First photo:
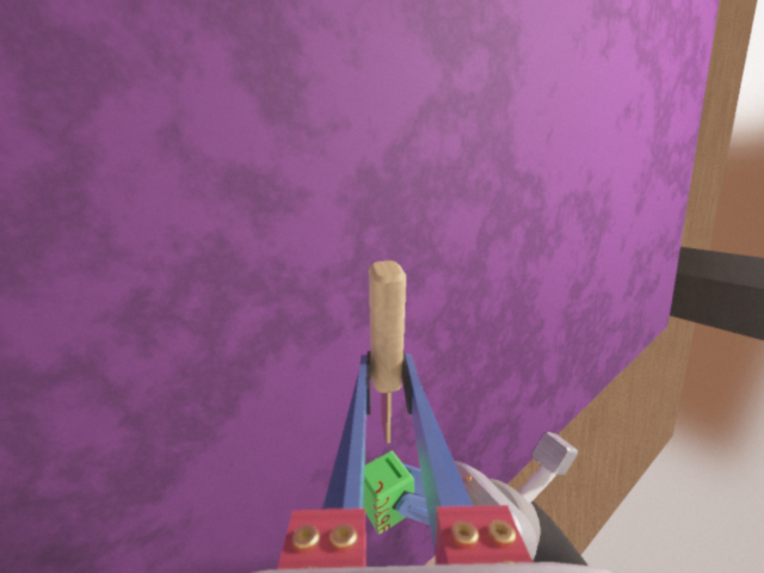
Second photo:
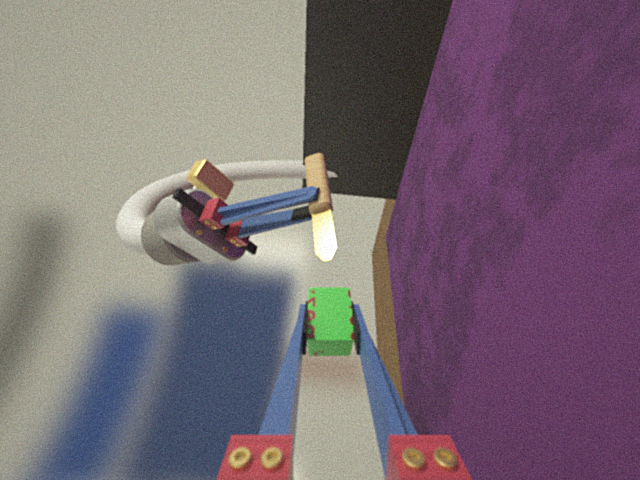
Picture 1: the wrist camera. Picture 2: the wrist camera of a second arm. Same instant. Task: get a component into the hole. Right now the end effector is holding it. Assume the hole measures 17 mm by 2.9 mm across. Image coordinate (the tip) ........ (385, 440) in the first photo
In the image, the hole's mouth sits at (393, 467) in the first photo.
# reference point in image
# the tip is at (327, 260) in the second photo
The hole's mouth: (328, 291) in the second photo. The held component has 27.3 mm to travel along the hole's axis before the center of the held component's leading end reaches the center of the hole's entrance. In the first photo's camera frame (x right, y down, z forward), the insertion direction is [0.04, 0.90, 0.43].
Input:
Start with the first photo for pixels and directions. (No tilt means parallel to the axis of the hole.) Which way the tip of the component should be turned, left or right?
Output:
It should be turned to the right.
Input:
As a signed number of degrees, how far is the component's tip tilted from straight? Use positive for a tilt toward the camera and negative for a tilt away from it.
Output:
-5°
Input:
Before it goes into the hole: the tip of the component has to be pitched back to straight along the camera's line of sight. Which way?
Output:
Toward the lens
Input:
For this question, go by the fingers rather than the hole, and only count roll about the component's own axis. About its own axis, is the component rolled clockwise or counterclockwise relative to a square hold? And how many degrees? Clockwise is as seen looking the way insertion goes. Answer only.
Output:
Counterclockwise, 12°
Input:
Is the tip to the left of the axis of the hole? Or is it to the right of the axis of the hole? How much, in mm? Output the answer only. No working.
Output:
Left, 4.0 mm
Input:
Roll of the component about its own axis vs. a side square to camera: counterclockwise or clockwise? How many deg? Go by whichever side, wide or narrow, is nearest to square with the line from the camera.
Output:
Counterclockwise, 14°
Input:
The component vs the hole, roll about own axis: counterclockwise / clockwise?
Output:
Clockwise
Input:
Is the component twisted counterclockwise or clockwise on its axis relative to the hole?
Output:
Clockwise
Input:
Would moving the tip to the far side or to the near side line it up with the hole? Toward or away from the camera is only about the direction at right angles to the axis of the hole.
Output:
Far side
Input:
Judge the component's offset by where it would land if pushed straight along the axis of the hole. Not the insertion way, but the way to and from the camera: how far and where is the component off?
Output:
2.7 mm too close to the camera
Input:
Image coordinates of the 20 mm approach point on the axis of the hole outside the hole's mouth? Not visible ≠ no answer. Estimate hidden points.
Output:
(392, 445)
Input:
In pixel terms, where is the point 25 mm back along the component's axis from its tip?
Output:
(385, 411)
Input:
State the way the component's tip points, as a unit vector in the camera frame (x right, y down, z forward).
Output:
[0.00, 0.87, 0.50]
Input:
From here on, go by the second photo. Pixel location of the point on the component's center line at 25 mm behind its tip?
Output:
(324, 233)
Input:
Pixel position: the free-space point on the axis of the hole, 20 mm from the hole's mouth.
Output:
(328, 265)
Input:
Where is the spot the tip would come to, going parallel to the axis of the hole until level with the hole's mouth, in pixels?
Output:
(328, 295)
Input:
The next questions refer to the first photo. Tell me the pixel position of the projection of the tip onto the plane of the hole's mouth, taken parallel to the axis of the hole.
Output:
(386, 471)
